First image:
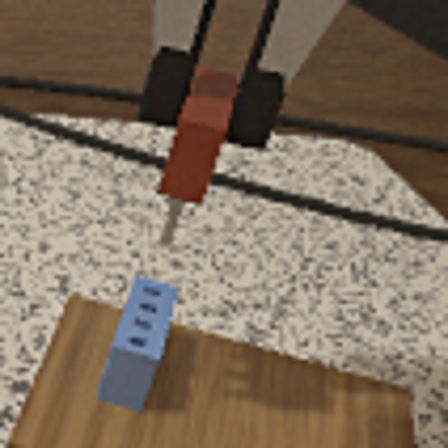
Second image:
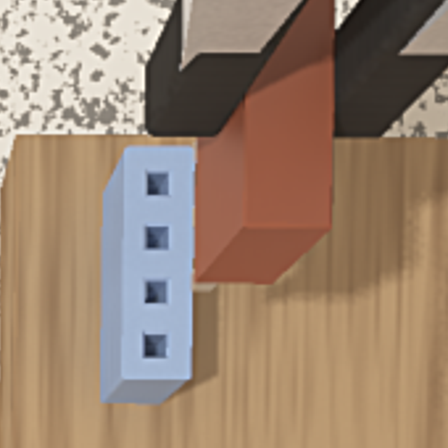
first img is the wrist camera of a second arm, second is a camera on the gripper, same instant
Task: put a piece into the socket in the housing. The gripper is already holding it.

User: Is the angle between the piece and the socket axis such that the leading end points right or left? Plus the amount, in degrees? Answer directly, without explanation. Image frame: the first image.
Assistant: 0°

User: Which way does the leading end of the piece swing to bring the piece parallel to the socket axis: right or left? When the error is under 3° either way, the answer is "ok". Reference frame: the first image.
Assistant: ok

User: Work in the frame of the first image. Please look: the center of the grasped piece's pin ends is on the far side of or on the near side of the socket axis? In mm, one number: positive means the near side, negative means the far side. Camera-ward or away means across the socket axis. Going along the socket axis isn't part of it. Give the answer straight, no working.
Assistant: -0.6
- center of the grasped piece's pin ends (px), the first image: (172, 218)
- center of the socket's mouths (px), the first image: (147, 314)
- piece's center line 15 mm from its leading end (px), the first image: (194, 151)
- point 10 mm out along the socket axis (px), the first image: (159, 275)
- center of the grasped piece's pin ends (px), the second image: (202, 185)
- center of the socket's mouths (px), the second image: (157, 263)
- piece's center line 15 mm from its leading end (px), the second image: (247, 122)
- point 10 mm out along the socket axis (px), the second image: (178, 234)
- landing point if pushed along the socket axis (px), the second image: (151, 259)
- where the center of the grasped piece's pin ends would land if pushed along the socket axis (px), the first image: (143, 312)
